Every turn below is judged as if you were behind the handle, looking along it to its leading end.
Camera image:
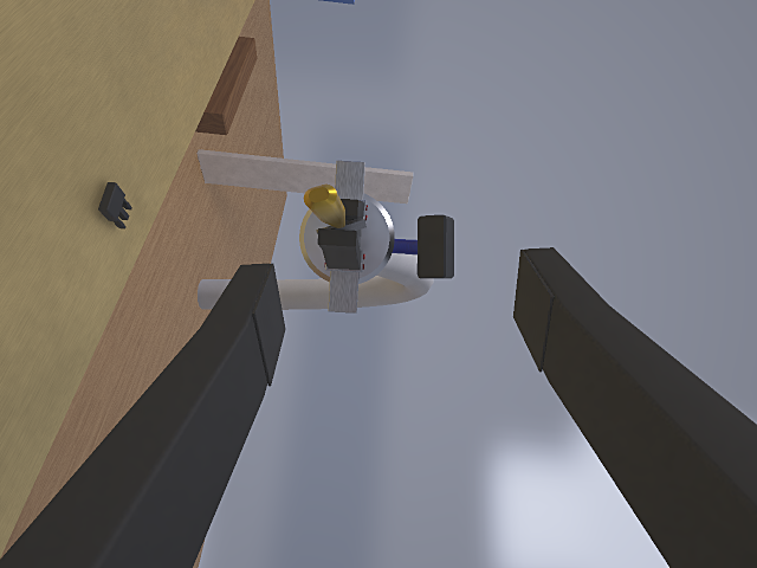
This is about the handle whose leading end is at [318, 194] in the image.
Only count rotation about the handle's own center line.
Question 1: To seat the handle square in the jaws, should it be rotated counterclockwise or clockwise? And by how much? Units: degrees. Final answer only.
Counterclockwise, 20°
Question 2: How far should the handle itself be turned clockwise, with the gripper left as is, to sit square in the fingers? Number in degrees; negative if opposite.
-20
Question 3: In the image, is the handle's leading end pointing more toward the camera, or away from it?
Toward
